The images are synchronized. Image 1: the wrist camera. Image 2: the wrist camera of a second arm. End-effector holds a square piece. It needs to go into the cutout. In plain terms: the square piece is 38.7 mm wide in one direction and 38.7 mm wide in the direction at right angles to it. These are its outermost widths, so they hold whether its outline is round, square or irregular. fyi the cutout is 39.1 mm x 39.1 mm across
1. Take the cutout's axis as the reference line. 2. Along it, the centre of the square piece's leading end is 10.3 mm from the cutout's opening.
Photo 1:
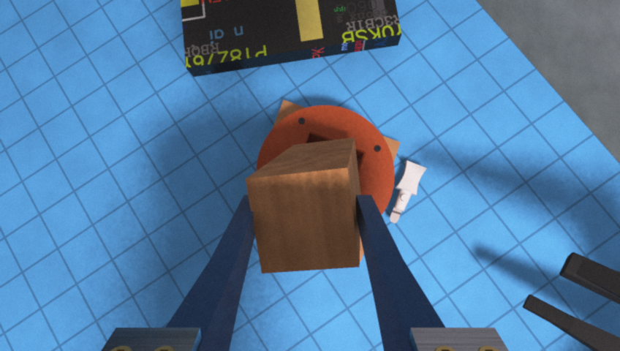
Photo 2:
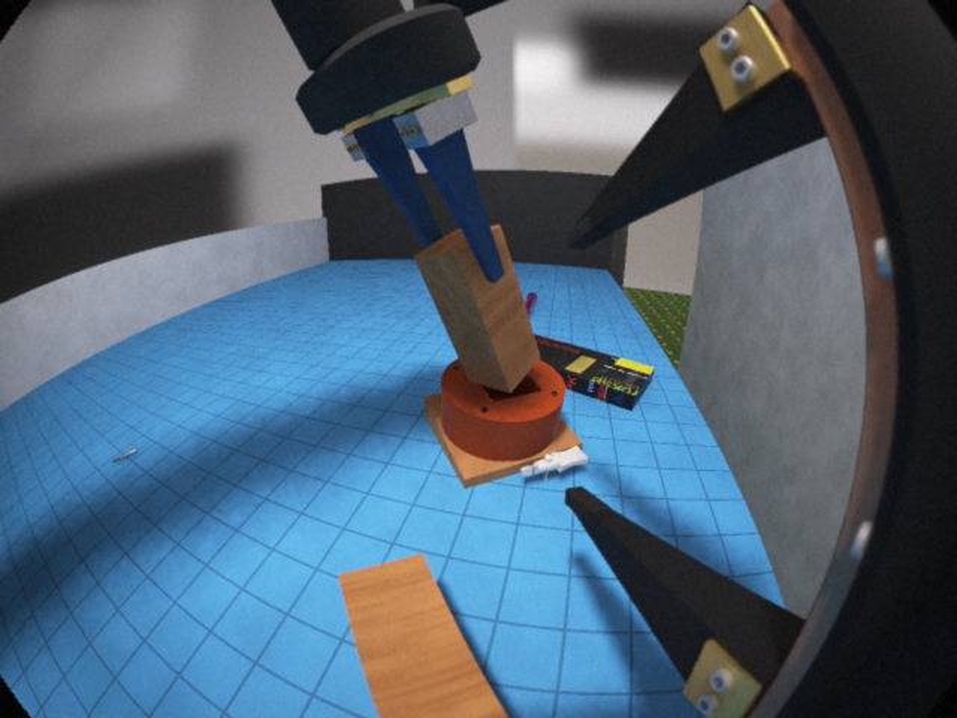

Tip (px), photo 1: (327, 171)
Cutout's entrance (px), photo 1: (327, 169)
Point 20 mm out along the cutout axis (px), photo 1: (330, 165)
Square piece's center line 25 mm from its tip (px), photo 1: (323, 179)
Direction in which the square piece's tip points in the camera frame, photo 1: [0.14, -0.21, 0.97]
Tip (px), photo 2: (504, 369)
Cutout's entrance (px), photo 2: (506, 380)
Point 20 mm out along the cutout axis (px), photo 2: (509, 357)
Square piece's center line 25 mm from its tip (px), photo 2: (494, 341)
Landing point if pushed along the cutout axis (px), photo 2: (503, 381)
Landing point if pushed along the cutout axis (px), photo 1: (325, 173)

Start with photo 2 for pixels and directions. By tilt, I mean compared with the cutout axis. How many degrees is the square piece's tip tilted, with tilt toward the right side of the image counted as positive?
20.9°

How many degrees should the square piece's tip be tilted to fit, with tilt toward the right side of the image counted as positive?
-20.9°

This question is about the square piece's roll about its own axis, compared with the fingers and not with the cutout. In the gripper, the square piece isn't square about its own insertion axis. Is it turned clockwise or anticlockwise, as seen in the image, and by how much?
anticlockwise, 7.9°

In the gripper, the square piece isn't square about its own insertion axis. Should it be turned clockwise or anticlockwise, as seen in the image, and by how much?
clockwise, 7.9°

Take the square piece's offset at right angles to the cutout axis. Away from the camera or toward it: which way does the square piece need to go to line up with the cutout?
away

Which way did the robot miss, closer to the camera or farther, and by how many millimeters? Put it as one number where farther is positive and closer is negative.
-1.3 mm

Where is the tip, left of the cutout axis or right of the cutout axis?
Left

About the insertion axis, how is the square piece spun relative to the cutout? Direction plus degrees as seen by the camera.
CCW 26.8°

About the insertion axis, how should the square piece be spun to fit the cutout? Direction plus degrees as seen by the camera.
CW 26.8°

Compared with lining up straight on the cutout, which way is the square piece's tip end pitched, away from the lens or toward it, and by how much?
Away from the lens, 7.7°

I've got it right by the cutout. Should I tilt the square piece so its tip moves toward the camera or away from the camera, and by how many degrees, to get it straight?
Tip toward the camera, 7.7°

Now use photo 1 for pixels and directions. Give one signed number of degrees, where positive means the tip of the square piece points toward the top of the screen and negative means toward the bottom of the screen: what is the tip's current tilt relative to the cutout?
19.1

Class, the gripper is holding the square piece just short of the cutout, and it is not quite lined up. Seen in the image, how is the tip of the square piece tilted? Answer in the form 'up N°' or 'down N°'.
up 19.1°

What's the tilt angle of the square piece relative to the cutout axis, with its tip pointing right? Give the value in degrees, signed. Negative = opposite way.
+10.9

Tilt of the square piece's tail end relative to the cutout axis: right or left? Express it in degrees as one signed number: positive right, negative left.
-10.9
